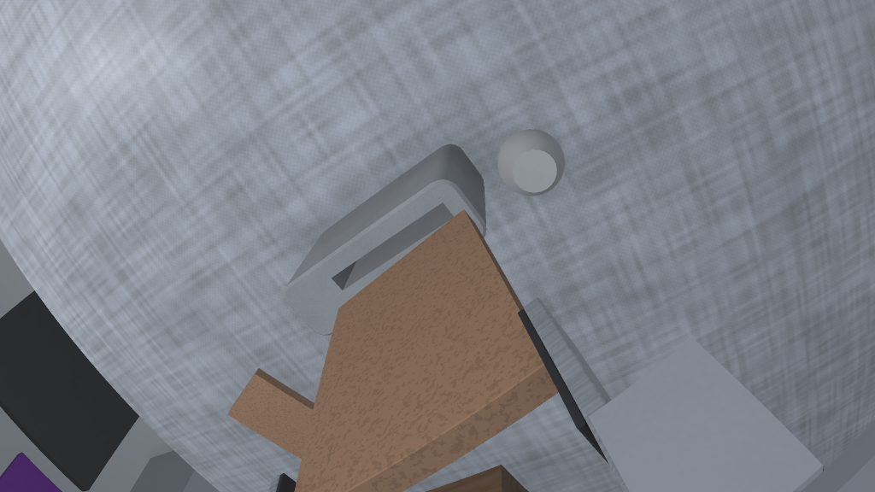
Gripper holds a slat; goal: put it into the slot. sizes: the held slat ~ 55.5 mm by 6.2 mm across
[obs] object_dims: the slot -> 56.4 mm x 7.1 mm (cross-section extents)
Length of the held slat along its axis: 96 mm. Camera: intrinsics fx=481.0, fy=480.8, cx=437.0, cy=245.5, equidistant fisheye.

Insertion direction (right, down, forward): [0.07, -0.43, 0.90]
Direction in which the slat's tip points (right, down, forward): [-0.08, -0.30, 0.95]
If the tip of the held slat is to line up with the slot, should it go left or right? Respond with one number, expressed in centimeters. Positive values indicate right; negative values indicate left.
-0.7
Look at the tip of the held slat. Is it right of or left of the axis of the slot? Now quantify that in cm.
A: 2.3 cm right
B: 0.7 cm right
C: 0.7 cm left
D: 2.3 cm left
B
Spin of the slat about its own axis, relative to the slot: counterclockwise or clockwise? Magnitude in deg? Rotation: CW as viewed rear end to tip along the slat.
Counterclockwise, 2°
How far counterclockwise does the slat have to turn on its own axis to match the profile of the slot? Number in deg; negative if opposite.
-2
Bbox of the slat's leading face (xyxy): [338, 209, 475, 320]
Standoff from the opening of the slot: 2.2 cm
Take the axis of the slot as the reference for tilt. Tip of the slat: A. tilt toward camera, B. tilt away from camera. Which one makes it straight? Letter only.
A
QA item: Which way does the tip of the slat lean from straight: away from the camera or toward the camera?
The tip leans 10° away from the camera.
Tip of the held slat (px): [404, 266]
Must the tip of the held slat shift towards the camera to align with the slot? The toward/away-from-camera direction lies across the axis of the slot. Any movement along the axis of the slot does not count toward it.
No
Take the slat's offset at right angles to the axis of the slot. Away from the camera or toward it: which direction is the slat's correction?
Away from the camera.
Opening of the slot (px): [389, 249]
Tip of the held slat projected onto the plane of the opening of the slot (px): [412, 240]
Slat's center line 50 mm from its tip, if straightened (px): [378, 360]
